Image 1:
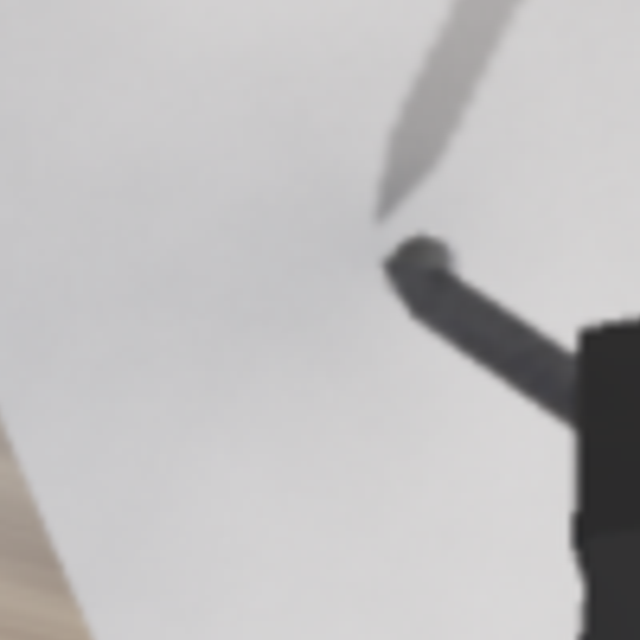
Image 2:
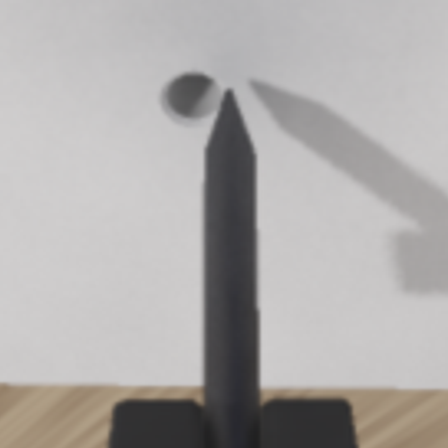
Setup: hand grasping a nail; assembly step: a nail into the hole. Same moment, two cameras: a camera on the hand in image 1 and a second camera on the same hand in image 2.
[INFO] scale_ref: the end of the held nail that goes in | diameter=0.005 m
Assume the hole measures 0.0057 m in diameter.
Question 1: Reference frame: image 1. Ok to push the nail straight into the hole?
Not yet. Swing the nail's rear end 21° left, pivoting on its tip. Move the nail 2.8 mm right and 3.7 mm away from the camera. Then guide it straight in.
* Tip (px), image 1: (383, 262)
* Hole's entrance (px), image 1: (421, 268)
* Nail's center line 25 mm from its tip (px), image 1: (555, 379)
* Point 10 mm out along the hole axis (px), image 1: (446, 330)
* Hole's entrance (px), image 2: (194, 99)
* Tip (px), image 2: (229, 90)
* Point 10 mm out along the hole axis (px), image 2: (191, 156)
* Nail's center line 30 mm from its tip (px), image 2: (231, 367)
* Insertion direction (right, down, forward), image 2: [-0.01, -0.71, 0.71]
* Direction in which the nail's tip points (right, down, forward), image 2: [-0.01, -0.91, 0.41]
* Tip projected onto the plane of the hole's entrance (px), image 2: (229, 75)
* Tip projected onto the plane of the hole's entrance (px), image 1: (377, 245)
